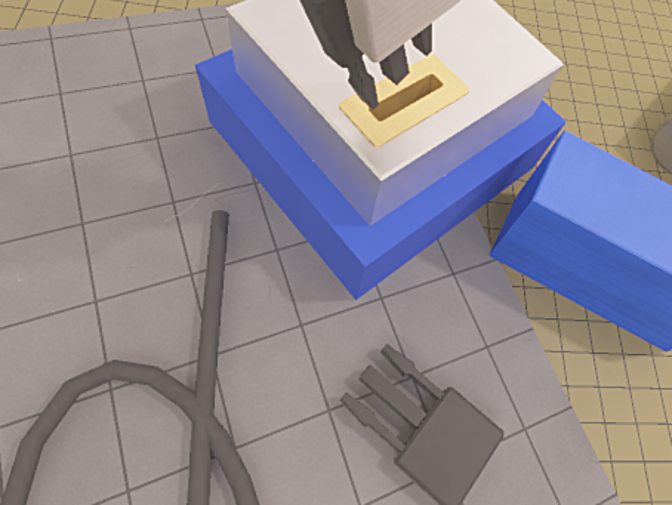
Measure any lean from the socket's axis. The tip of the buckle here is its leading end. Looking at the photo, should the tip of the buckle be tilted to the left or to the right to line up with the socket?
To the left.

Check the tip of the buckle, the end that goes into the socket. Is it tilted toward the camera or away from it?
Away from it

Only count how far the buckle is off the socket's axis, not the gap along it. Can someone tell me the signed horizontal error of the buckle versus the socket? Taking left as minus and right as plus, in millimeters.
-4.4 mm

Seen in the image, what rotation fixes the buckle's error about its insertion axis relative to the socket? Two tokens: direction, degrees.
clockwise 5.4

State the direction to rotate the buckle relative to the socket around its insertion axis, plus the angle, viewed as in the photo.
clockwise, 5.4°

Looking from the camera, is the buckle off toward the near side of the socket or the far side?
Near side

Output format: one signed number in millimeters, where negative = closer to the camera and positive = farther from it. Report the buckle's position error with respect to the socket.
-6.4
